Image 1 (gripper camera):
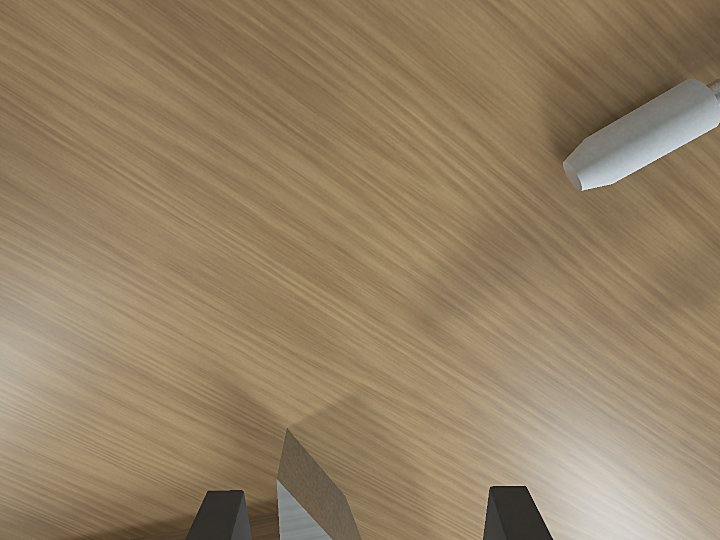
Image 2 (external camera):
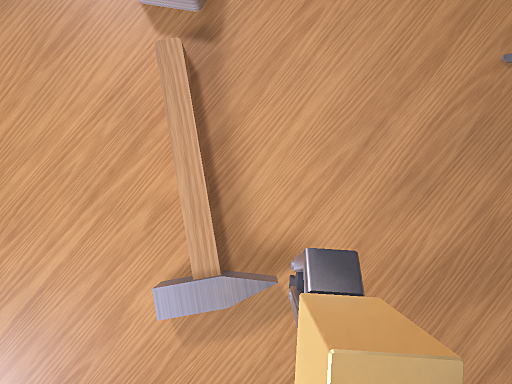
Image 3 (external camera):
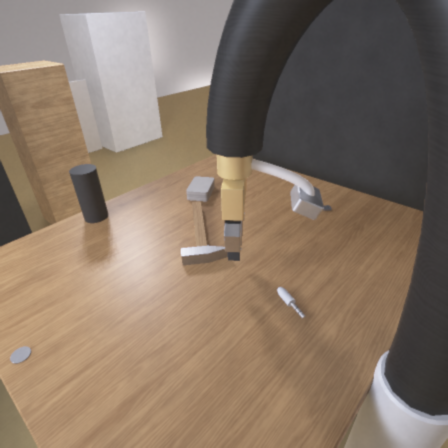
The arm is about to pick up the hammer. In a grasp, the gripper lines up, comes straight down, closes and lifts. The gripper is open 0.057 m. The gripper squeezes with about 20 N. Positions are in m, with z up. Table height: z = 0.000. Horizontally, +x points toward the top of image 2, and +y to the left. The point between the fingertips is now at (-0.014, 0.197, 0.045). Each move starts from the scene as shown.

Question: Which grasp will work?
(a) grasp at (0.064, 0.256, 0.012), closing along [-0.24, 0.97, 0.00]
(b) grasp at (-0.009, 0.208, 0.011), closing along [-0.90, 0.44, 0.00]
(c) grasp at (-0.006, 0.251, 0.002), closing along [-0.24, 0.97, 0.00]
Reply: (a)

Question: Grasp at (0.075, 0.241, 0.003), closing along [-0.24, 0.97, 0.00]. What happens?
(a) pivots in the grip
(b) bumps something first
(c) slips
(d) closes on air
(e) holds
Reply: b

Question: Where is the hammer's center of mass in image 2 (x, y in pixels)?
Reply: (204, 275)
